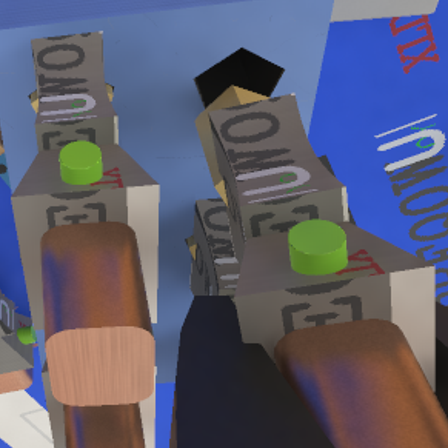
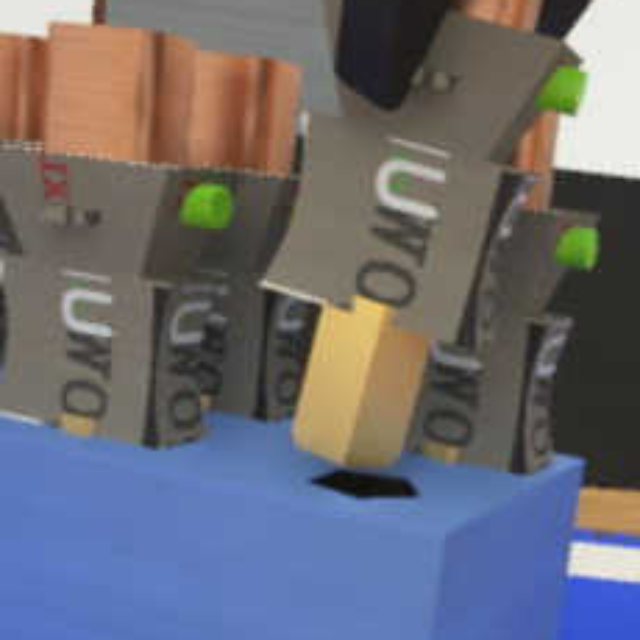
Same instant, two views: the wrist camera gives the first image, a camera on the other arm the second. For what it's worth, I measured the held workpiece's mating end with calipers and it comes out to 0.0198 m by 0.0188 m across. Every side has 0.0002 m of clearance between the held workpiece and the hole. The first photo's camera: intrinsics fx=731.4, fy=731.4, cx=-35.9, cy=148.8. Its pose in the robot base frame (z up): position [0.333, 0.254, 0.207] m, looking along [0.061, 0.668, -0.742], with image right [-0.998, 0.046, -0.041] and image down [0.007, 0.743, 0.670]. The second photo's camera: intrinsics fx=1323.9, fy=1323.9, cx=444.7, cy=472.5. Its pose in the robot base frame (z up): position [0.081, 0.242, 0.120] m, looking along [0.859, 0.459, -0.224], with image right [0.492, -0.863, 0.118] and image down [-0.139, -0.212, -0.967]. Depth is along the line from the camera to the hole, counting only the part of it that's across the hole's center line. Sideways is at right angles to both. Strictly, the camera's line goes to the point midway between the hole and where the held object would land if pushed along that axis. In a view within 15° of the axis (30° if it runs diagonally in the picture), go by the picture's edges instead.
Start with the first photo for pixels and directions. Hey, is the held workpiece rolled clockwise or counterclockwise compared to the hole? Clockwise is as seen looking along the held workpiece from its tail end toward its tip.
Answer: counterclockwise
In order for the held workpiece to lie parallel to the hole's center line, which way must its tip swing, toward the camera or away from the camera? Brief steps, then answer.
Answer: If it were straight, the held workpiece would be seen about 43° from end-on
It's seen about 34° from end-on
Its tail end leans 43 - 34 = 9° toward the camera, so its tip points away from the camera
Answer: toward
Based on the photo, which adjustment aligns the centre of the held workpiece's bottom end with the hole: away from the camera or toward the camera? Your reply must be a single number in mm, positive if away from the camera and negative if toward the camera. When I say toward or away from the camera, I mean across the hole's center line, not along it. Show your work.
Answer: The first photo: tip at [236, 116], hole at [237, 85]
The second photo: tip at [342, 453], hole at [366, 484]
Let g be the gap along the axis, d the offset away from the first photo's camera, and s the offset to the right in the first photo
s ≈ -2.7 mm
In the first photo it looks 6.9 mm out along the axis: 0.65 g + 0.76 d + 0.01 s = 6.9
In the second photo it looks 5.2 mm out along the axis: 0.97 g + 0.02 d - 0.24 s = 5.2
Solving: g = 4.6 mm, d = 5.2 mm
Answer: -5.2
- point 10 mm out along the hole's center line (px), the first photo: [248, 111]
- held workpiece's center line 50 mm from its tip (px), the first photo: [292, 256]
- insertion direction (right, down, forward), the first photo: [0.04, -0.67, 0.74]
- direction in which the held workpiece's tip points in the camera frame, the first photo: [0.10, -0.56, 0.82]
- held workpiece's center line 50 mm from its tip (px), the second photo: [413, 181]
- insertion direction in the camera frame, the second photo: [-0.12, 0.97, 0.22]
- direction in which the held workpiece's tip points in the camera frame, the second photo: [-0.27, 0.93, 0.24]
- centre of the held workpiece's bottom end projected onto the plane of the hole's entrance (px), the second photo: [339, 477]
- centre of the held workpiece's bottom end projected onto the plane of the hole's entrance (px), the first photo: [232, 104]
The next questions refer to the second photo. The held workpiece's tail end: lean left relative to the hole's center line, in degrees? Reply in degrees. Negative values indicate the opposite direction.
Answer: -9
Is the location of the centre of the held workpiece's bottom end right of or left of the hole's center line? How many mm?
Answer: left, 5.0 mm
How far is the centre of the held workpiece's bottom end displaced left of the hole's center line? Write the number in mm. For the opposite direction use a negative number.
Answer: +5.0
